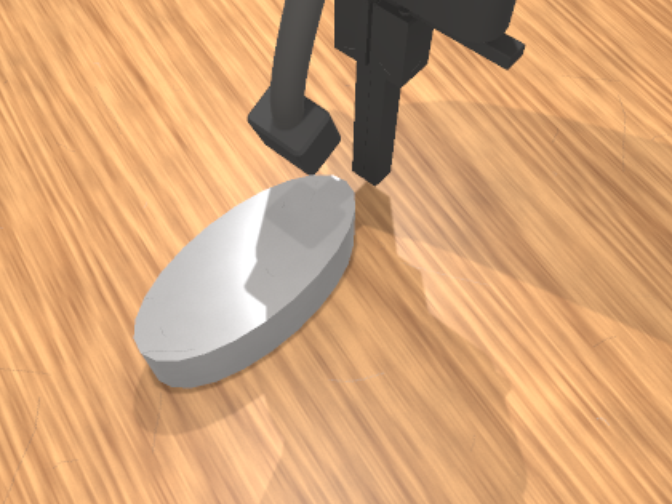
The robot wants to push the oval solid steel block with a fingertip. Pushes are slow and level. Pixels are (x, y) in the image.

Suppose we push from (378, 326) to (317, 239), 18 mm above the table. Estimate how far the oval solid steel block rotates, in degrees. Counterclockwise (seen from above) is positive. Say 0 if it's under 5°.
23
